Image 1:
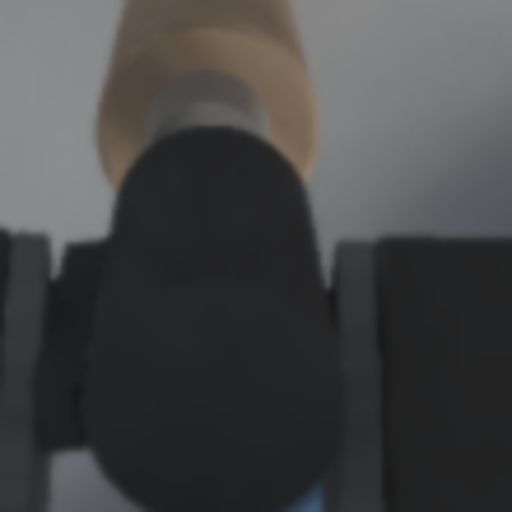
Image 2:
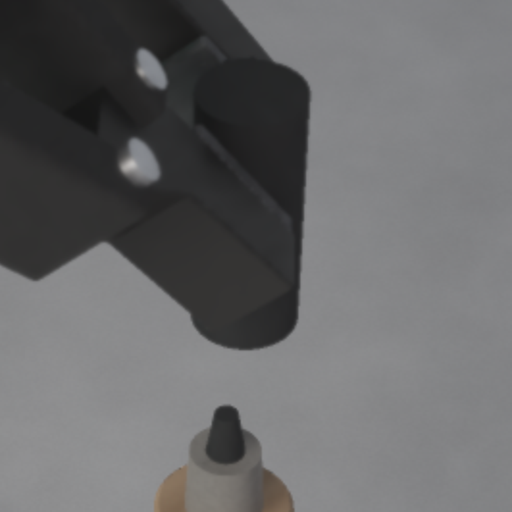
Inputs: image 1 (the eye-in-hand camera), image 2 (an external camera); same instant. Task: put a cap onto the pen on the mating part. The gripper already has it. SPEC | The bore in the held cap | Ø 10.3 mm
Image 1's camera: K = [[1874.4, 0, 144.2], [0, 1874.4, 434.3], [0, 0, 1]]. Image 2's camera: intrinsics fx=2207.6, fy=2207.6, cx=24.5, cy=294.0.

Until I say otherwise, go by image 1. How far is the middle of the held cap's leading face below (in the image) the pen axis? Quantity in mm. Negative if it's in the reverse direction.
-2
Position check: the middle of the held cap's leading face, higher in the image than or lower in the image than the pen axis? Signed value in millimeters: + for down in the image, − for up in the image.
-2
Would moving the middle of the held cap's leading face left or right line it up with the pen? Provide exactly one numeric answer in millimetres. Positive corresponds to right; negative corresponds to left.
0
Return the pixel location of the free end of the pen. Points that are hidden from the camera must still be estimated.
(207,184)
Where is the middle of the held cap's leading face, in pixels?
(211,222)
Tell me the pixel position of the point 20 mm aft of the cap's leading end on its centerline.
(212,327)
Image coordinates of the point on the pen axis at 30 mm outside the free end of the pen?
(207,321)
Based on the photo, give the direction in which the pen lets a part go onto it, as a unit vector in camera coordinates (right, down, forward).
[0.03, -0.38, 0.93]
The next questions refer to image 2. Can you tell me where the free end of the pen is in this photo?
(226,413)
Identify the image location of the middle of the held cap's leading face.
(244,316)
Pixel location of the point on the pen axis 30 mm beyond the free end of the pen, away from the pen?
(232,218)
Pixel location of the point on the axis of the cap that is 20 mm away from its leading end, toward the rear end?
(249,179)
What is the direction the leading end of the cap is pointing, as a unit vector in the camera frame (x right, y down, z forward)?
[0.04, 0.76, 0.65]
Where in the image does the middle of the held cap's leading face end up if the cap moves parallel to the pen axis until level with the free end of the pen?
(240,415)
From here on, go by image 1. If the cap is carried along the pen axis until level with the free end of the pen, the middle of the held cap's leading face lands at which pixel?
(211,160)
